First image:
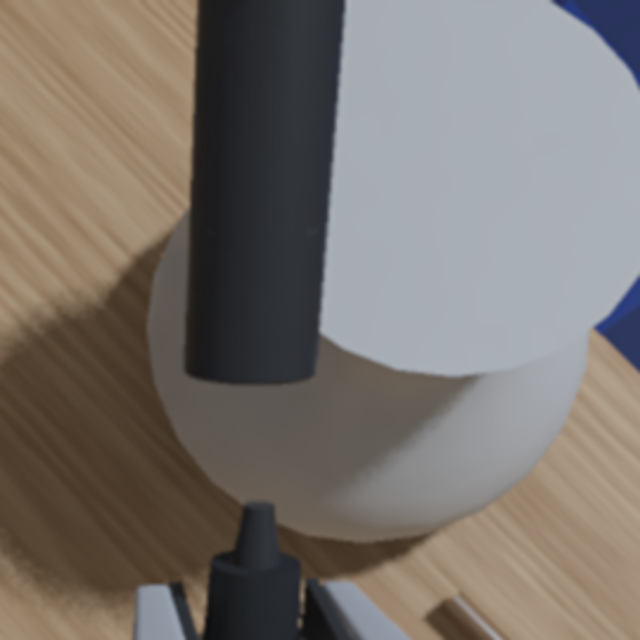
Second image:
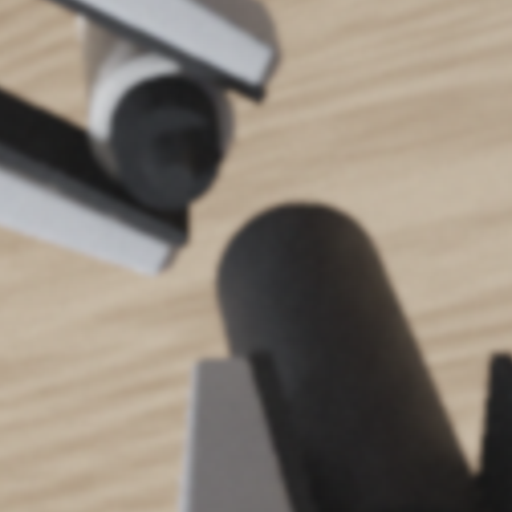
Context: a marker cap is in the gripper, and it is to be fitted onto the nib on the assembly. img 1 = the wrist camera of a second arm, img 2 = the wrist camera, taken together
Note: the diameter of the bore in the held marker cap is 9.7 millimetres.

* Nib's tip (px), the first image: [259, 504]
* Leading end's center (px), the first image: [249, 374]
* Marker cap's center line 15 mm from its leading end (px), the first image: [259, 197]
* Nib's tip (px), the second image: [174, 181]
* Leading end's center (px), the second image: [297, 279]
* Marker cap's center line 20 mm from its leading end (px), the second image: [334, 393]
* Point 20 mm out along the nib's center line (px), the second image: [194, 278]
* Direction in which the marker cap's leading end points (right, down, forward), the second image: [-0.02, -0.47, 0.88]
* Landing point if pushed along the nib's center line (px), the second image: [282, 233]
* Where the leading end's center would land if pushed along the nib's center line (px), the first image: [243, 479]
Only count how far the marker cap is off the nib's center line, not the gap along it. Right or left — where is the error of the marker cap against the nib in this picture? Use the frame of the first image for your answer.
Left
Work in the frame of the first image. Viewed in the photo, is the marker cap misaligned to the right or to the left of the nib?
Left
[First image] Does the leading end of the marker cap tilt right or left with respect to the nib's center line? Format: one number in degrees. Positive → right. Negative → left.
0
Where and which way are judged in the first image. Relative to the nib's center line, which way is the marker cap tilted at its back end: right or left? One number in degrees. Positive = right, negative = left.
0
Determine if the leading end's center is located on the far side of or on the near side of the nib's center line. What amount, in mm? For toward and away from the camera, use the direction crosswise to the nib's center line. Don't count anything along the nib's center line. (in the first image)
9.1 mm to the far side
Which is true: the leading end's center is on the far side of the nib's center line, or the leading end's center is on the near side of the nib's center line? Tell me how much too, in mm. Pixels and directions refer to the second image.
6.3 mm to the far side
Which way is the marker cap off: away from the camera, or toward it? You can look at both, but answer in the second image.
away
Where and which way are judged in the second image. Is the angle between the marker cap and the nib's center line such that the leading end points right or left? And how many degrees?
0 deg
